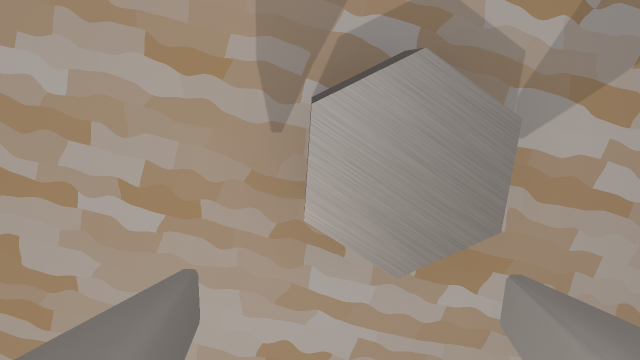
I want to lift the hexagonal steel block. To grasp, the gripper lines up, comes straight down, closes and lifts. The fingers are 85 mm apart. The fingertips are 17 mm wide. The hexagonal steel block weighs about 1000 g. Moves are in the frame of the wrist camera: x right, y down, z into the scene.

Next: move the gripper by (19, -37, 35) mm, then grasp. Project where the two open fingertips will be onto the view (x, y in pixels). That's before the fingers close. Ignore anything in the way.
(279, 165) and (514, 171)

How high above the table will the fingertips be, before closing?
22 mm

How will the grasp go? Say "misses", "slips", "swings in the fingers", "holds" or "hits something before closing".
holds
